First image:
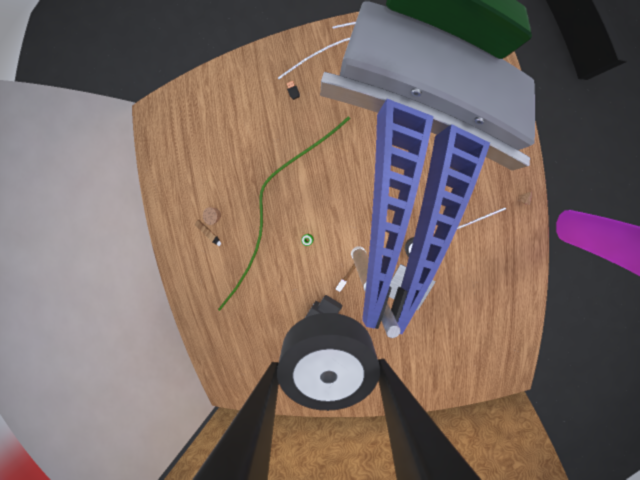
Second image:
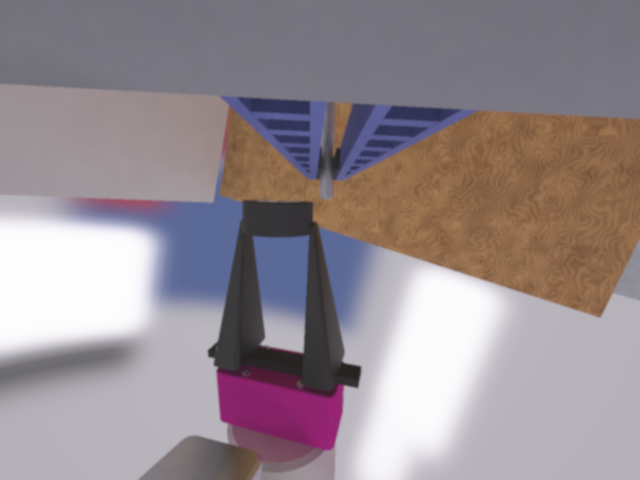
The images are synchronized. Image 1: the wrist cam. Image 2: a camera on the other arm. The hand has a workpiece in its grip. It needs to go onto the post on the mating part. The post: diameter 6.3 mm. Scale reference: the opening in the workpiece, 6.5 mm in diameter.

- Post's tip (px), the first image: (393, 332)
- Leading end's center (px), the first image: (327, 351)
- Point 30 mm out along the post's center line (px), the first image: (413, 379)
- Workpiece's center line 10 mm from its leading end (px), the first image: (328, 365)
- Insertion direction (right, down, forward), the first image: [0.00, -0.25, 0.97]
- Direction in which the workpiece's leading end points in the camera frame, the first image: [0.00, -0.21, 0.98]
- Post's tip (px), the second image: (326, 198)
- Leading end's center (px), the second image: (278, 201)
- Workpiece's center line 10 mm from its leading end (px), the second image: (278, 219)
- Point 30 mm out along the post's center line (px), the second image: (324, 257)
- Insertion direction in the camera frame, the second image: [0.02, -0.98, -0.20]
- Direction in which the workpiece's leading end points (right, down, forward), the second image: [0.03, -0.99, -0.17]
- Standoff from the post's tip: 2.6 mm
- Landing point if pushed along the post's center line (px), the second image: (278, 196)
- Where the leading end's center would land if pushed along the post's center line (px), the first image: (327, 347)
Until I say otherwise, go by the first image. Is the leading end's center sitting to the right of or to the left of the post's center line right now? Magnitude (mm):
28.9 mm left
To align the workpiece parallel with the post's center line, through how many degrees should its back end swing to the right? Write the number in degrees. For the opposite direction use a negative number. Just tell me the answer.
-0.5
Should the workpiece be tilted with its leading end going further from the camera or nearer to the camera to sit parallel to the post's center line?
Nearer
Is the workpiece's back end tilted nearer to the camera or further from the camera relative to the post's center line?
Nearer
